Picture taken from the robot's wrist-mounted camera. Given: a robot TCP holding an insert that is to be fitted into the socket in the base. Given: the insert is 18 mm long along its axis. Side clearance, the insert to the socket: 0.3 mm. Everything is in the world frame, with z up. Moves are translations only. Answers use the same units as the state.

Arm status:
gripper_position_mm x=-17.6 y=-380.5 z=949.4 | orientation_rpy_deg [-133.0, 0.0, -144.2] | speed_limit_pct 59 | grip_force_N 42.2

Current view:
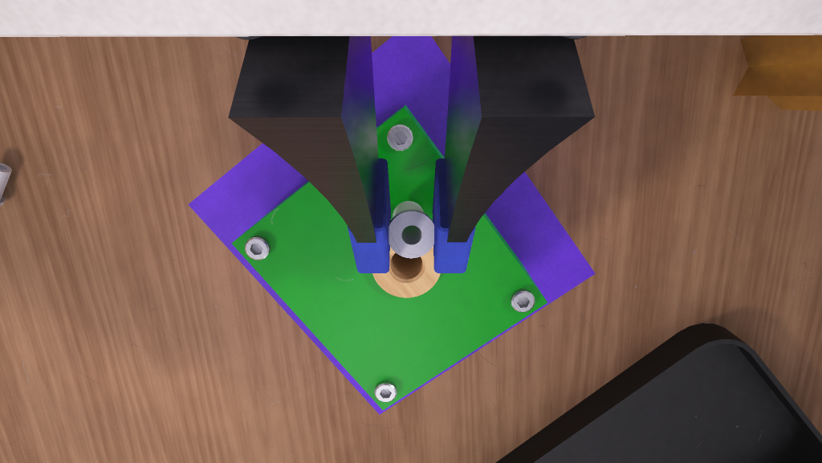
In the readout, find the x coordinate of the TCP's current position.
-17.6 mm
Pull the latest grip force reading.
42.2 N
